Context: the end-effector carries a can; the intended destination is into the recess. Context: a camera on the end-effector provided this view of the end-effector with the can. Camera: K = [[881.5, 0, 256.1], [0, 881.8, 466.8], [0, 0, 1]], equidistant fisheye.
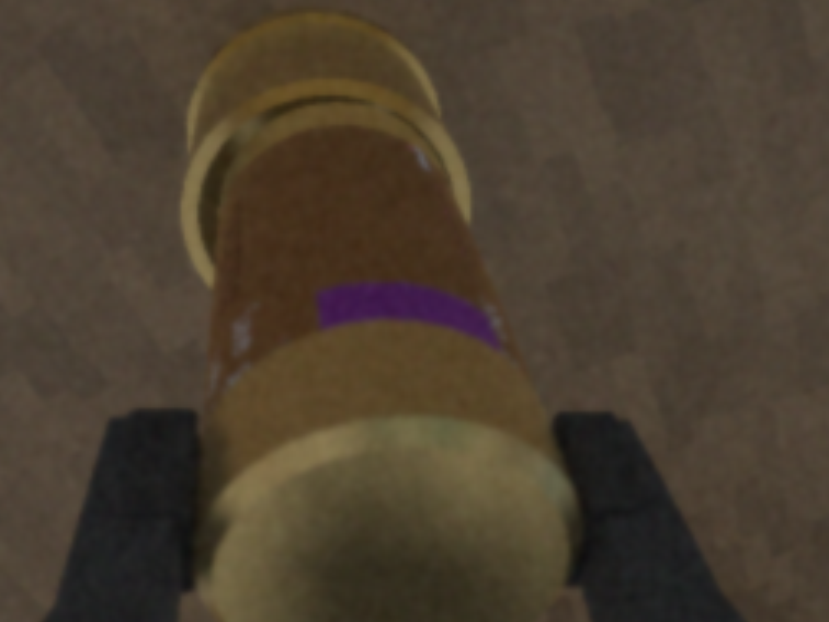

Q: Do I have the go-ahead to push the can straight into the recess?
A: Not yet. Move the can 2 mm farther from the camera. Then push it straight in.

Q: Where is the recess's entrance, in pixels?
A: (327, 216)

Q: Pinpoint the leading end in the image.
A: (334, 205)

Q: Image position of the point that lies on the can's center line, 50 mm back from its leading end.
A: (360, 361)

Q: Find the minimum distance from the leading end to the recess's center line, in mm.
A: 3 mm
